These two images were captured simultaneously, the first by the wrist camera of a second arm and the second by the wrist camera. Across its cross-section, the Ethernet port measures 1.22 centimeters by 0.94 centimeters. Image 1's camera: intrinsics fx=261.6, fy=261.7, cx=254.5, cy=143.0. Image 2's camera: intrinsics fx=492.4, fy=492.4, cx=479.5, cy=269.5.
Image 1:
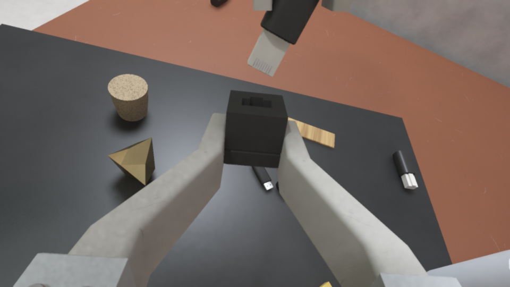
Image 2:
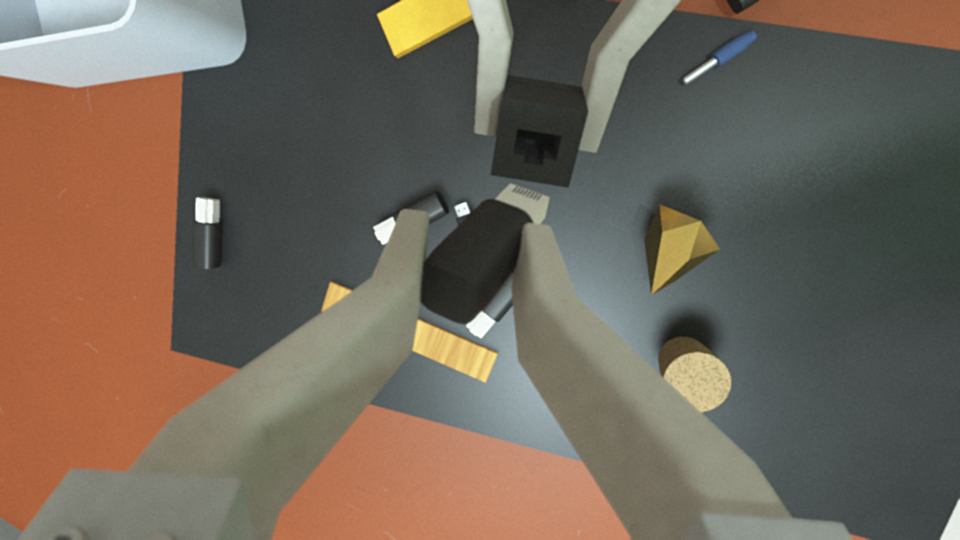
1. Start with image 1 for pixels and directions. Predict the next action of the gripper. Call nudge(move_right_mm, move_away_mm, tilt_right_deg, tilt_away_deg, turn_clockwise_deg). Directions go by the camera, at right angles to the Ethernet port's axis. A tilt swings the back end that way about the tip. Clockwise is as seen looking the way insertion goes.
nudge(0.7, -11.9, -21, -6, 0)
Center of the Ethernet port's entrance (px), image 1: (257, 102)
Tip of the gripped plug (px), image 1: (259, 69)
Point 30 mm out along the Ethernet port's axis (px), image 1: (267, 22)
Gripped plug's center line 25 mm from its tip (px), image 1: (289, 10)
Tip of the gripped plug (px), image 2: (528, 200)
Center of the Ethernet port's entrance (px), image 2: (537, 144)
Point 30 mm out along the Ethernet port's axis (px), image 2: (536, 194)
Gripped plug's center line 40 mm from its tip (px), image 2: (456, 281)
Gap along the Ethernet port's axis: 10.2 mm
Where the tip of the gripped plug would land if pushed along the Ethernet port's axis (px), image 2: (528, 183)
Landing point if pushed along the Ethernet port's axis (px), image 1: (256, 92)
